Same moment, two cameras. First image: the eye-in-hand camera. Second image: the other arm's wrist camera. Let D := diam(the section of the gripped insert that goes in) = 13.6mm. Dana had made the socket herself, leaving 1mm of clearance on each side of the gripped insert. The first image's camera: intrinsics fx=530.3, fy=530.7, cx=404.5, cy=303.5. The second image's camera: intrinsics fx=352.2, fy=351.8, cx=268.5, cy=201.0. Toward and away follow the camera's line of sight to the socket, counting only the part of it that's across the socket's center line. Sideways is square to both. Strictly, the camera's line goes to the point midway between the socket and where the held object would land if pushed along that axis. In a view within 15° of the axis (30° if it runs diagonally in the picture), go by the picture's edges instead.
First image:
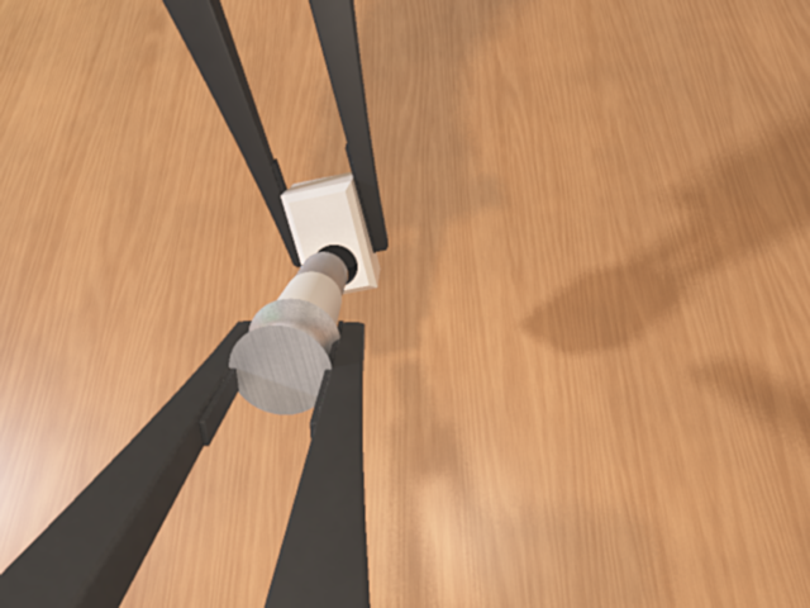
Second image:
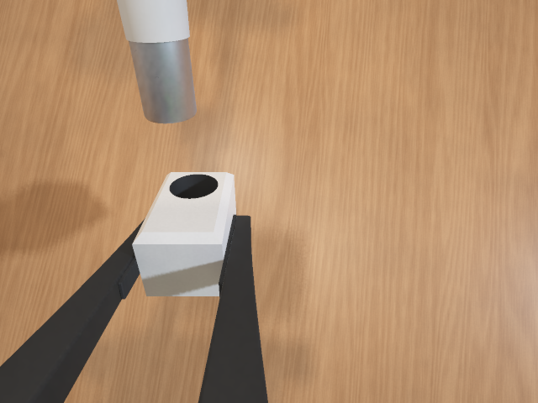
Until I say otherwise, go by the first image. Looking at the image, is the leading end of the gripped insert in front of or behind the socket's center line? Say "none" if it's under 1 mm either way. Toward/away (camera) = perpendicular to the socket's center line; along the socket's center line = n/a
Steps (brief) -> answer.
The first image: leading end at (324, 274), socket at (335, 266)
The second image: leading end at (171, 114), socket at (194, 185)
Let g be the gap along the axis, d the offset away from the first image's camera, and s the offset to the right in the first image
s ≈ -2.2 mm
In the first image it looks 3.3 mm out along the axis: 0.36 g + 0.93 d + 0.02 s = 3.3
In the second image it looks 19.5 mm out along the axis: 0.87 g + 0.32 d + 0.38 s = 19.5
Solving: g = 25.7 mm, d = -6.4 mm
Answer: in front
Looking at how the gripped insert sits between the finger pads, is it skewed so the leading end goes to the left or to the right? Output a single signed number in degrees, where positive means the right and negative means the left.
0
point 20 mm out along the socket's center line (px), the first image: (327, 288)
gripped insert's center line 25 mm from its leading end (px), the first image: (309, 307)
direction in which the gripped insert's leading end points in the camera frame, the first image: [0.01, -0.39, 0.92]
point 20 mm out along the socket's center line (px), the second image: (185, 126)
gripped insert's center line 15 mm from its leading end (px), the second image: (161, 54)
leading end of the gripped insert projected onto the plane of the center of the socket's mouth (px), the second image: (184, 196)
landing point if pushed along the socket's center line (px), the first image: (336, 247)
